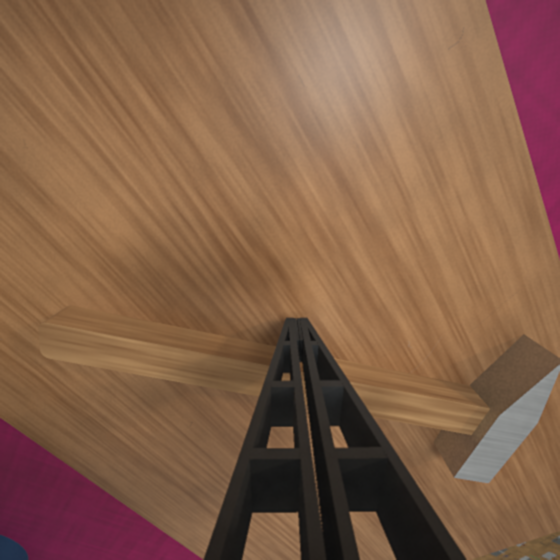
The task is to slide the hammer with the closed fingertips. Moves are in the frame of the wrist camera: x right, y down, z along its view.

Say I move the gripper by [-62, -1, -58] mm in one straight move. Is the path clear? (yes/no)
yes

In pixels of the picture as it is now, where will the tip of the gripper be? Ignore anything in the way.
[92, 359]
